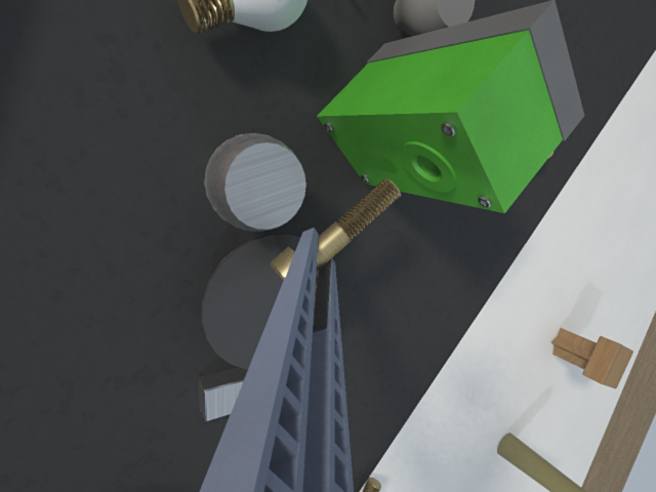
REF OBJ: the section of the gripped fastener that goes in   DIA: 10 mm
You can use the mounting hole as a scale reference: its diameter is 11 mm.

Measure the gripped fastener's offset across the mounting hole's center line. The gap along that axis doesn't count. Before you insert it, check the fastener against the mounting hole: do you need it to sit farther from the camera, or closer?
Closer
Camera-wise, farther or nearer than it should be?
Farther
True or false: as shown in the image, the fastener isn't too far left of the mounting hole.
False
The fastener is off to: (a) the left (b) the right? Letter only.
a
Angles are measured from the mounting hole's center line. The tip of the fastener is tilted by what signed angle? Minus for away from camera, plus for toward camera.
+2°
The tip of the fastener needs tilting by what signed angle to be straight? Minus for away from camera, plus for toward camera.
-2°
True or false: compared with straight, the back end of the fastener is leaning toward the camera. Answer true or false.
false
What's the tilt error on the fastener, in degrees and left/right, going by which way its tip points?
7° right
